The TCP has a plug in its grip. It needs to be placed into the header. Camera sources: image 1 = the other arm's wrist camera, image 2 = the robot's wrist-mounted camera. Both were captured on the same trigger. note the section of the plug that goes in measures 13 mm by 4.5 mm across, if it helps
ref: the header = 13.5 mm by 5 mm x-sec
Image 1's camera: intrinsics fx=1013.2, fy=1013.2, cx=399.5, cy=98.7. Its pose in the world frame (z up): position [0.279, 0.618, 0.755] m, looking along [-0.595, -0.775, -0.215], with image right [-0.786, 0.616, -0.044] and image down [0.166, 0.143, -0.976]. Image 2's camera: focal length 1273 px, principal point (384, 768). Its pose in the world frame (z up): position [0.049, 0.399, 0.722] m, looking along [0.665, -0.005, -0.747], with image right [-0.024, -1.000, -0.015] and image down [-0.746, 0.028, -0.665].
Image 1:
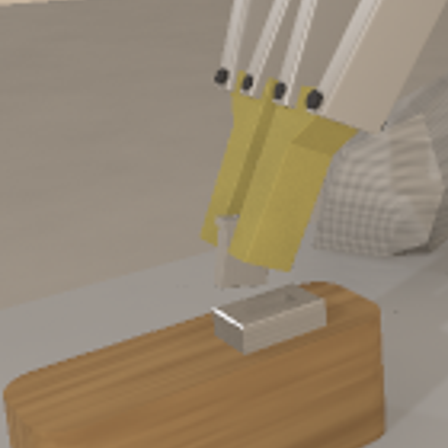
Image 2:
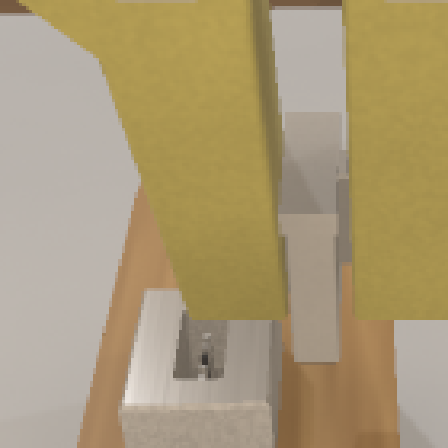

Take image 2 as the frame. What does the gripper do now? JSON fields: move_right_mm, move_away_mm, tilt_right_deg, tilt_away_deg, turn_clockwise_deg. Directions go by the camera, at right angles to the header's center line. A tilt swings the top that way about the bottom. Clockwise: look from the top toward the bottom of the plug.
{"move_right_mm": -11.8, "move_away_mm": 0.0, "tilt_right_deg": 0, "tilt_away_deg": 11, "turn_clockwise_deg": -1}
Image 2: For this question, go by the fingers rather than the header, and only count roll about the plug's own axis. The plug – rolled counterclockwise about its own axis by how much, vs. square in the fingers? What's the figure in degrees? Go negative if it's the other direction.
0.0
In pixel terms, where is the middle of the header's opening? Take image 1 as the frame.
(268, 303)
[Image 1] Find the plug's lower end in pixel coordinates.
(240, 284)
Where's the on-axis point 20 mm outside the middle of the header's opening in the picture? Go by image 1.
(262, 225)
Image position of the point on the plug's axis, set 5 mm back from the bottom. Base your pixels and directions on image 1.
(242, 265)
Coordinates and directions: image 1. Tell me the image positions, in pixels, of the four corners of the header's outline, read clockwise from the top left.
(239, 308), (287, 292), (298, 298), (249, 315)
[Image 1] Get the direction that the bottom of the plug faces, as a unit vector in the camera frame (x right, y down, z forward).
[-0.11, 0.99, 0.09]
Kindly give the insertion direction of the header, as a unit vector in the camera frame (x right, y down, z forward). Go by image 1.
[0.04, 0.98, 0.21]
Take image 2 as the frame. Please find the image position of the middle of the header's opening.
(202, 342)
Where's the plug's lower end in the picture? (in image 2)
(318, 318)
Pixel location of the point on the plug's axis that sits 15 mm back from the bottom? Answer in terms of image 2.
(311, 183)
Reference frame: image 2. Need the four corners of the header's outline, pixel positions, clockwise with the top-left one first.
(183, 309), (230, 308), (223, 378), (171, 379)
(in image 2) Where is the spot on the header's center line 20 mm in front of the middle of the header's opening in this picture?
(175, 136)
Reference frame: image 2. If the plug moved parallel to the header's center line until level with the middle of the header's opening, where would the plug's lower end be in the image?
(319, 334)
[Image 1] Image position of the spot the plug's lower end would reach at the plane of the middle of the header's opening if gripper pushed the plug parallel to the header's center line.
(241, 290)
